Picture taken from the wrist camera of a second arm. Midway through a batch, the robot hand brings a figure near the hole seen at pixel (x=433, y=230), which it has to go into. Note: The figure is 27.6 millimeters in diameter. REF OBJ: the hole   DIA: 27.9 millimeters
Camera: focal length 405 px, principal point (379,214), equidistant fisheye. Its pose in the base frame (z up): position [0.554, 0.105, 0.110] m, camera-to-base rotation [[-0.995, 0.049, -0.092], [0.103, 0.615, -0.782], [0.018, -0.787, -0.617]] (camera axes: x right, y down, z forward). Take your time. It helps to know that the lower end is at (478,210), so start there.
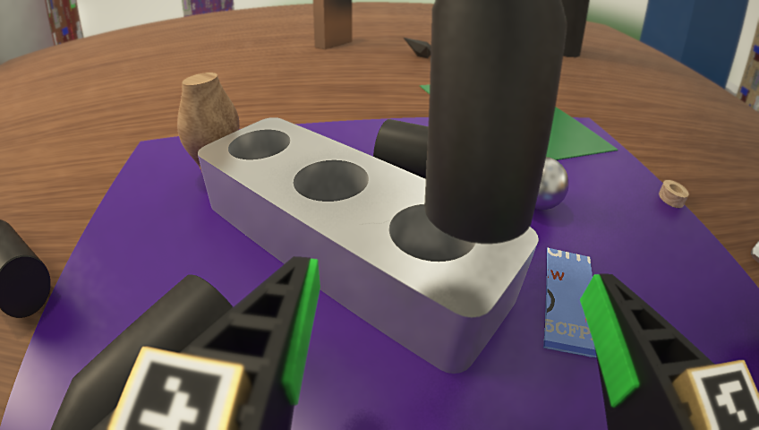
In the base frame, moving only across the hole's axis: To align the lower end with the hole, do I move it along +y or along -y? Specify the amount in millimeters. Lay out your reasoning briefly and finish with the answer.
Move right ≈ -11.5 mm, along [-0.94, 0.34, 0.00]
Move farther from the camera ≈ 14.1 mm, along [-0.34, -0.94, 0.00]
y: -11.5 × 0.34 + 14.1 × -0.94 = -17.2 mm
Answer: -y, 17.2 mm
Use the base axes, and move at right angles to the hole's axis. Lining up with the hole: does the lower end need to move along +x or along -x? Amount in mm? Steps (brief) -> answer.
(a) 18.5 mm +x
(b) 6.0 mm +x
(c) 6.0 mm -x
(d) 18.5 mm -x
Move right ≈ -11.5 mm, along [-0.94, 0.34, 0.00]
Move farther from the camera ≈ 14.1 mm, along [-0.34, -0.94, 0.00]
x: -11.5 × -0.94 + 14.1 × -0.34 = 6.0 mm
Answer: b
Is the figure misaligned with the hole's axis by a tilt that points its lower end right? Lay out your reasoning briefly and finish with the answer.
Lower end at (478,210)
30 mm back along its center line: (492,96)
If it were straight, that would be at (498,99)
The difference has a component of 6.2 px left
At about 4.6 px/mm, that's 6.2 / 4.6 = 1.3 mm
Its top leans asin(1.3 / 30) = 2° that way, so its lower end points right
Answer: yes
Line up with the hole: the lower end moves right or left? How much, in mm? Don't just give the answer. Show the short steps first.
Lower end at (478,210), hole at (433,230)
Gap along the axis ≈ 20.6 mm
Pushed straight in, it lands at (465,268)
Its miss has a component of 38.5 px right
Scale that way ≈ 3.34 px/mm
Offset = 38.5 / 3.34 = 11.5 mm
Answer: left, 11.5 mm
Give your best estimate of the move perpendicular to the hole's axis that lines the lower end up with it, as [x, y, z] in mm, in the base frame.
[6.0, -17.2, 0.0]
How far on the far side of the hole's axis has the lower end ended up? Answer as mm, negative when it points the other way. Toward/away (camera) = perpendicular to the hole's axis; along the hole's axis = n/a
-14.1
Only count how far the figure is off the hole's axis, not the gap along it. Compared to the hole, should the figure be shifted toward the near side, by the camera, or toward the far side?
Toward the far side, 14.1 mm.
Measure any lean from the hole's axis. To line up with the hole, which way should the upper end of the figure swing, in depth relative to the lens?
Toward the lens
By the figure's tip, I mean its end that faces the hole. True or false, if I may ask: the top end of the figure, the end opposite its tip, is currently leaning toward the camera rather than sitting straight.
False
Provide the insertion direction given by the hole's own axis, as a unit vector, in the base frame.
[0.00, 0.00, -1.00]
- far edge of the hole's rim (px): (439,204)
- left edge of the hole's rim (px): (390,222)
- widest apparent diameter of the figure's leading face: 104 px
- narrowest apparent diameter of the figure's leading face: 59 px
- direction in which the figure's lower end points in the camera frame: [0.02, 0.82, 0.58]
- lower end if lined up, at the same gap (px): (440,174)
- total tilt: 3 degrees
